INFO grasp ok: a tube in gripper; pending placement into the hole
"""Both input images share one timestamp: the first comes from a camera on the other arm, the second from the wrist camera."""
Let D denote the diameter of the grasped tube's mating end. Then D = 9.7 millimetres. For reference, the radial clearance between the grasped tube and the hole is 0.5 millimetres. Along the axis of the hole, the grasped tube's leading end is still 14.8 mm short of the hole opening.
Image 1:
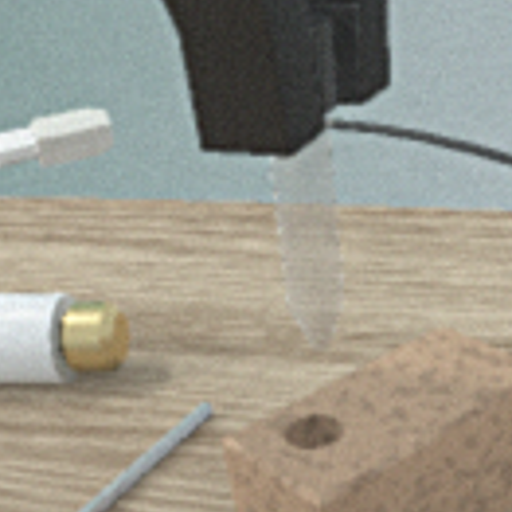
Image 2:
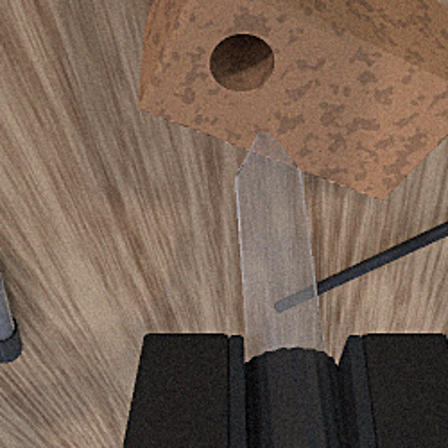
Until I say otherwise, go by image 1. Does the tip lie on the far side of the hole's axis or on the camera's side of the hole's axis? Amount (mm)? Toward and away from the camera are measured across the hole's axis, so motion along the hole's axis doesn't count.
1.7 mm to the far side

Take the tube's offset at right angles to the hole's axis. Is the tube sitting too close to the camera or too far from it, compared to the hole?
Too far

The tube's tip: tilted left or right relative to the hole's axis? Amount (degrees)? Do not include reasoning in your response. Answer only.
1 deg left

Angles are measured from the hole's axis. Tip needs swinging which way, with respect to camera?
Away from the camera.
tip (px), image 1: (321, 348)
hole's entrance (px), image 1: (314, 431)
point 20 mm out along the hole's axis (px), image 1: (298, 328)
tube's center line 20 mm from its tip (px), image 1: (309, 236)
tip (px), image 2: (263, 137)
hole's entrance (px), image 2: (241, 63)
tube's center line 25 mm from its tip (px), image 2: (277, 268)
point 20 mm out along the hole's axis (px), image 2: (244, 152)
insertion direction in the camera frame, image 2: [0.00, -0.87, 0.48]
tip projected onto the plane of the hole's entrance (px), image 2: (260, 74)
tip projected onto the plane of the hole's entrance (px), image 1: (331, 423)
